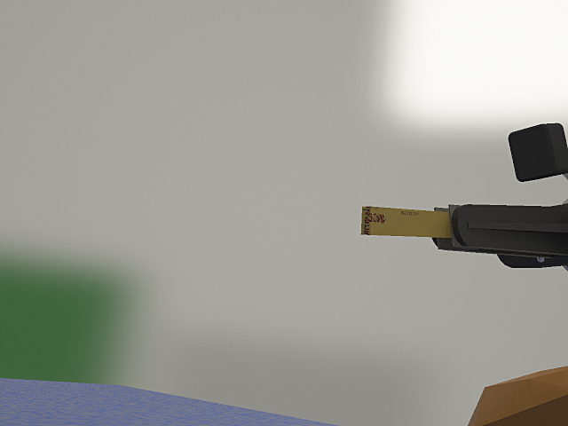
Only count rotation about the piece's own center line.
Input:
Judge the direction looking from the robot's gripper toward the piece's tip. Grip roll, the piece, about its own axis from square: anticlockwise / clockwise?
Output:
Anticlockwise

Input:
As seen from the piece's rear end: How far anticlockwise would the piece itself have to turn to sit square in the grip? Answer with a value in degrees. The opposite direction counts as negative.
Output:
-10

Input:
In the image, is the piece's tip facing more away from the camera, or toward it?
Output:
Toward
